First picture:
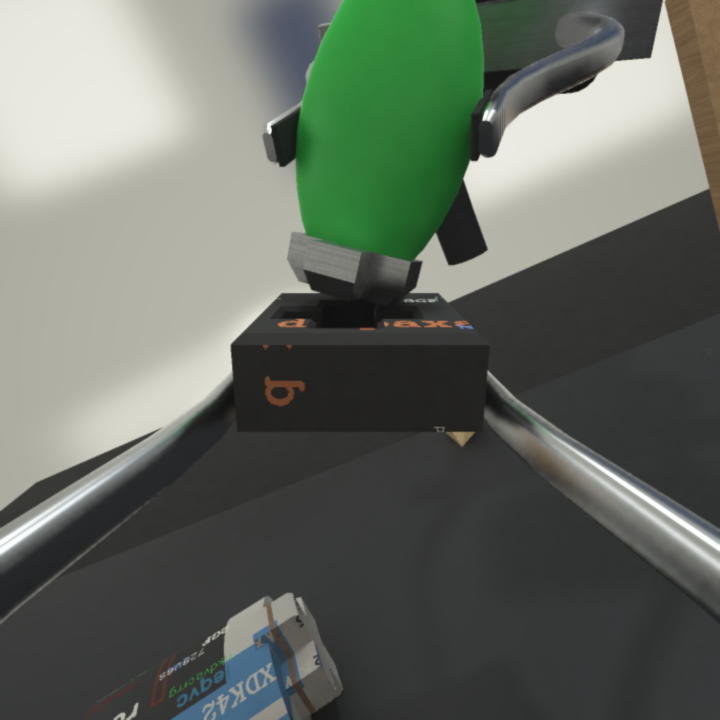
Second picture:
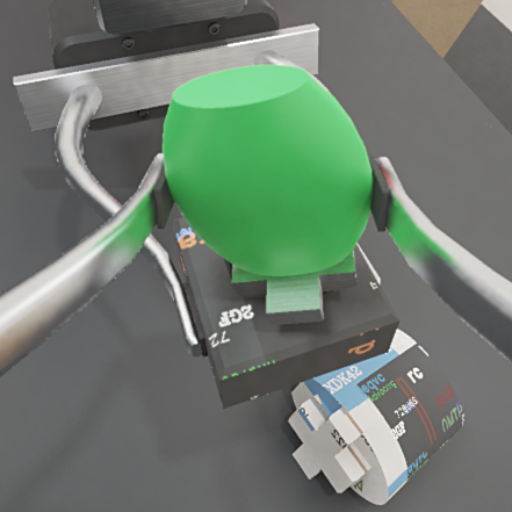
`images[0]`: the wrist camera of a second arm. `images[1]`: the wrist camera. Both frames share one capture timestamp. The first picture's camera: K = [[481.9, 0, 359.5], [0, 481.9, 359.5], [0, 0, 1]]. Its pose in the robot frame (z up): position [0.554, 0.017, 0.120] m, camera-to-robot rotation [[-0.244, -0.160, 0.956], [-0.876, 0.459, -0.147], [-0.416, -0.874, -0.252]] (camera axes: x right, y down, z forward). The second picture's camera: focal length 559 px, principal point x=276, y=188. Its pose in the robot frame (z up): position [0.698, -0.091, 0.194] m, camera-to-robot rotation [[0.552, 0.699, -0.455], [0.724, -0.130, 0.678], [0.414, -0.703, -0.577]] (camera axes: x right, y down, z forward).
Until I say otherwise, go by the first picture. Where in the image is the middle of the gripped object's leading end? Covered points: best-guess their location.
x=348, y=291
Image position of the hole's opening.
x=347, y=312
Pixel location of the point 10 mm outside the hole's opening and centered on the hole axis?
x=347, y=261
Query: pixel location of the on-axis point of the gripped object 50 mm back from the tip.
x=404, y=32
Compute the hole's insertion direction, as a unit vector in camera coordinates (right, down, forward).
[0.00, 0.96, 0.29]
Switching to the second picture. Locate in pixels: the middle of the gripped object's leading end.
x=298, y=277
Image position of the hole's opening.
x=283, y=251
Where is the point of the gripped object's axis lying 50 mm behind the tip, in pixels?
x=251, y=125
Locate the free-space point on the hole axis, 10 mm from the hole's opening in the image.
x=284, y=225
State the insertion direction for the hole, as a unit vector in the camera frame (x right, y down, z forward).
[-0.02, 0.67, 0.74]
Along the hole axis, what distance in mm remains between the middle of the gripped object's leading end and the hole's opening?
2.5 mm
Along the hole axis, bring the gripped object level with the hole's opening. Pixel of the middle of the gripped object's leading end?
x=298, y=283
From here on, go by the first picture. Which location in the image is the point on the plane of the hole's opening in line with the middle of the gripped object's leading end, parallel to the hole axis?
x=348, y=303
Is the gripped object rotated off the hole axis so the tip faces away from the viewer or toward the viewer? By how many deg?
Away, 1 degree
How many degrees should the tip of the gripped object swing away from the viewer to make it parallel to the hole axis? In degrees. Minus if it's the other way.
-1
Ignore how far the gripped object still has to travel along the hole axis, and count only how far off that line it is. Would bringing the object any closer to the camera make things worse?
No
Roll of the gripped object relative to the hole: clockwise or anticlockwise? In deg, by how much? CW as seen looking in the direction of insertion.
Clockwise, 20 degrees
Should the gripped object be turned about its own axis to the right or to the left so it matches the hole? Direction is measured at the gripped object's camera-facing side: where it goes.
Right
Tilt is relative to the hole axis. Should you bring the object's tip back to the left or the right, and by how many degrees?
The right, 12°
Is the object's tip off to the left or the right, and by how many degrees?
The left, 12°
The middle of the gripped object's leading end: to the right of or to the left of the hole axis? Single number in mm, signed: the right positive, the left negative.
0.2
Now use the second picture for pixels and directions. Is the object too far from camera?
No
